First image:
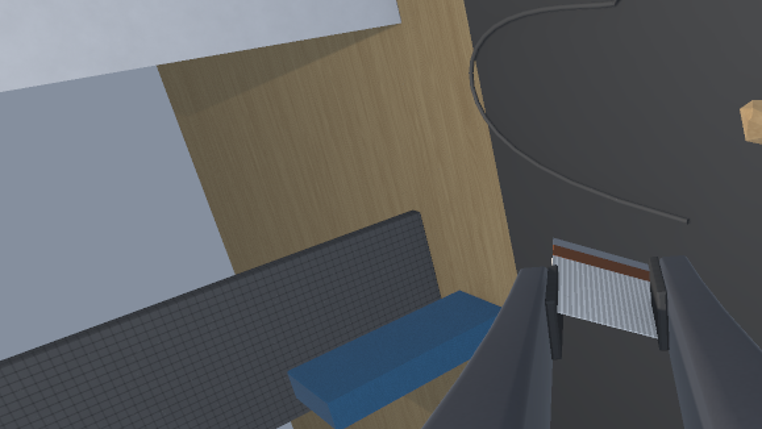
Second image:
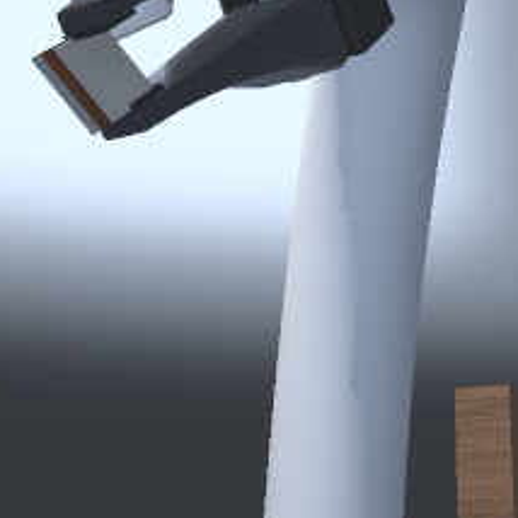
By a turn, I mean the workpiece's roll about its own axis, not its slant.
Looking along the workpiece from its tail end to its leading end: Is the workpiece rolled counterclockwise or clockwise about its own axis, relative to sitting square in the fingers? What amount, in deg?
Clockwise, 22.6 deg

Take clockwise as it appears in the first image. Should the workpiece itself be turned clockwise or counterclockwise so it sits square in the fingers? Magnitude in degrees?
Counterclockwise, 22.6 deg

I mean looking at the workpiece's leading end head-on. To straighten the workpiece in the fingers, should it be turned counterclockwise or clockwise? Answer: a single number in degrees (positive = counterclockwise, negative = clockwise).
-22.6

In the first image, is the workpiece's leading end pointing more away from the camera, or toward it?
Away
